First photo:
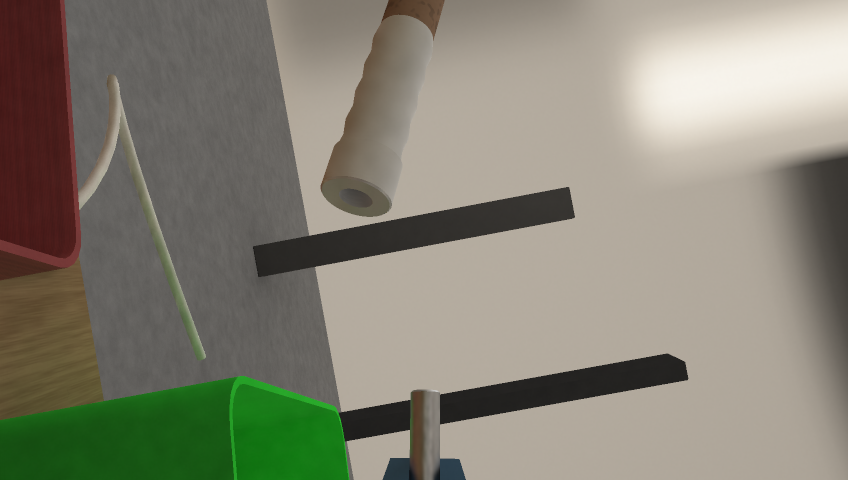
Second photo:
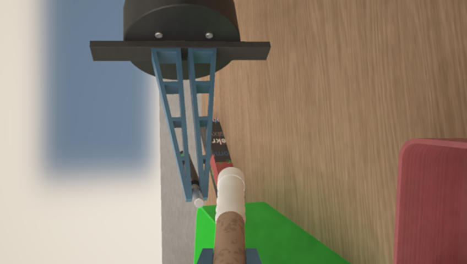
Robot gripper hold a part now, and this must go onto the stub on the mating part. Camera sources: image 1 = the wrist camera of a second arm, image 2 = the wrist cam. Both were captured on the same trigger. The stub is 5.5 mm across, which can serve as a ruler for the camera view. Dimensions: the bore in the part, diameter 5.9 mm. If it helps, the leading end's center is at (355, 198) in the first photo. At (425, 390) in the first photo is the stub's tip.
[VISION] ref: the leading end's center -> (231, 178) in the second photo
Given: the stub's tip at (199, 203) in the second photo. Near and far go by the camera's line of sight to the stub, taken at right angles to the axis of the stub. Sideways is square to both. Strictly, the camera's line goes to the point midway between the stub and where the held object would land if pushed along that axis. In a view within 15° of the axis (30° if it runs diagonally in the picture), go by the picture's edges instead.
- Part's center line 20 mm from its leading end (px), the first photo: (384, 106)
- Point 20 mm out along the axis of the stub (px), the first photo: (426, 286)
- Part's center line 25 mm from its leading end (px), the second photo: (230, 206)
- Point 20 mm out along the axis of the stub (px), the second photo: (204, 217)
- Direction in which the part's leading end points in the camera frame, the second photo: [0.00, -0.33, 0.94]
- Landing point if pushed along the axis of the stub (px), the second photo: (220, 163)
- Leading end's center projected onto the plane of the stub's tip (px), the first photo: (347, 374)
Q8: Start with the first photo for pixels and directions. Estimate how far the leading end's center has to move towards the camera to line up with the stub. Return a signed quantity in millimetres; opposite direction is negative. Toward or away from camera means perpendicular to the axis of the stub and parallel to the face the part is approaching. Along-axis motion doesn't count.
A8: -21.1
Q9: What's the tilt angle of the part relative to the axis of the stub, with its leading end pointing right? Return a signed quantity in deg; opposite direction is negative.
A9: -12
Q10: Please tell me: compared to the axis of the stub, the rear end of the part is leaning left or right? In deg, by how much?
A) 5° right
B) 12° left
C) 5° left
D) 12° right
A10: D
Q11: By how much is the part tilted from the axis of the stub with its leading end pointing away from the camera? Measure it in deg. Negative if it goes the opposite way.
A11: -9
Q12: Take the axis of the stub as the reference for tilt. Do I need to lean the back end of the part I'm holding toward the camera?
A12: Yes.
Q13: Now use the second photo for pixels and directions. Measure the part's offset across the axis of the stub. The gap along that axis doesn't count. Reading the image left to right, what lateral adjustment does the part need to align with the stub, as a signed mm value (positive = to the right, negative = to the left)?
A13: -19.6 mm
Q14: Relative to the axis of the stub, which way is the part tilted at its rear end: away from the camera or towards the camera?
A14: Away
